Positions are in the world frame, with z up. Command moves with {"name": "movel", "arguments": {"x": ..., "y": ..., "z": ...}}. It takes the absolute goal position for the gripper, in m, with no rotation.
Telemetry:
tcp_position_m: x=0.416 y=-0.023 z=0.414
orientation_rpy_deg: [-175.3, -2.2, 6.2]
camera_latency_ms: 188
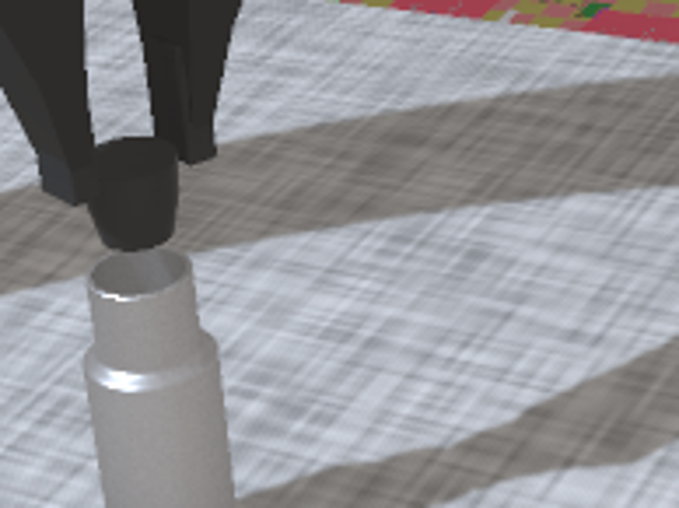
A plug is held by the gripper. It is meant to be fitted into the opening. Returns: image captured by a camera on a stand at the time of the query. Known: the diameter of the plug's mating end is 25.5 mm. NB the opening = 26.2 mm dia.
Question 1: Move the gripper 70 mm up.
{"name": "movel", "arguments": {"x": 0.416, "y": -0.023, "z": 0.484}}
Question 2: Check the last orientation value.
[-175.3, -2.2, 6.2]
